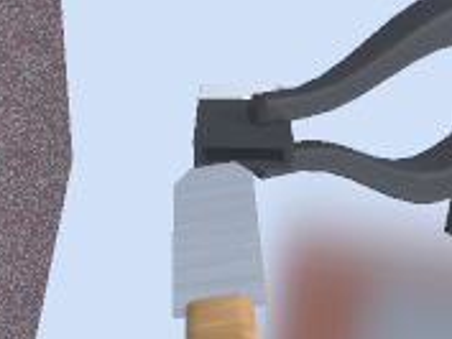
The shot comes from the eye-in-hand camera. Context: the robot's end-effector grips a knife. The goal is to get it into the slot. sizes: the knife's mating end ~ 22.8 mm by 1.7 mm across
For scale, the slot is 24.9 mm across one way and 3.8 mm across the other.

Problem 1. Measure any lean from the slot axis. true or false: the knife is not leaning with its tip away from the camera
true

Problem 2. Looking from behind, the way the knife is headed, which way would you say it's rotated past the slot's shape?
Counterclockwise.

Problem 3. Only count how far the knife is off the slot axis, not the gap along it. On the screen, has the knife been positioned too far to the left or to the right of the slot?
It has been positioned too far to the left.

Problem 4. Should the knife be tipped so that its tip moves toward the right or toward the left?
Its tip should move toward the right.

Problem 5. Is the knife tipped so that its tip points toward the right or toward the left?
Its tip points toward the left.
